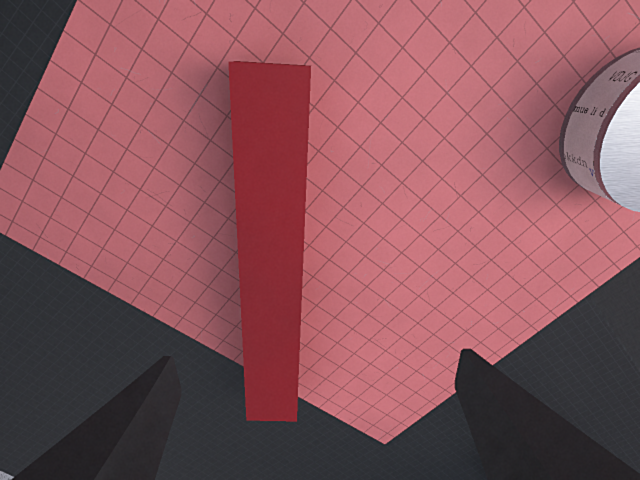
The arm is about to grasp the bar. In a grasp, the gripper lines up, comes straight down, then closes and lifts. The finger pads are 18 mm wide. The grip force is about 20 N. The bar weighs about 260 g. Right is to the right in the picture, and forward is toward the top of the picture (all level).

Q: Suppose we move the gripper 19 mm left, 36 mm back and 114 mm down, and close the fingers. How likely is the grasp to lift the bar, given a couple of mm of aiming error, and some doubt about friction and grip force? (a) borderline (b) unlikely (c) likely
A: c

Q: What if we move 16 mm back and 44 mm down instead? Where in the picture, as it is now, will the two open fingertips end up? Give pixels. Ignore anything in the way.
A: (215, 323) and (417, 318)

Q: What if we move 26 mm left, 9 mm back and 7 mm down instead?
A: (115, 378) and (375, 371)

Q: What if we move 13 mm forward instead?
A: (170, 343) and (464, 336)

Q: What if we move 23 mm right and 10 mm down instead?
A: (250, 350) and (508, 343)

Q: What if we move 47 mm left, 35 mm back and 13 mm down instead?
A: (85, 414) and (315, 408)

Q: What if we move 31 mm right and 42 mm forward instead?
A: (261, 263) and (588, 255)

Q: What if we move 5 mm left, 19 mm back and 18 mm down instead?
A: (188, 374) and (421, 368)

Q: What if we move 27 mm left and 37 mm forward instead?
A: (58, 280) and (385, 273)
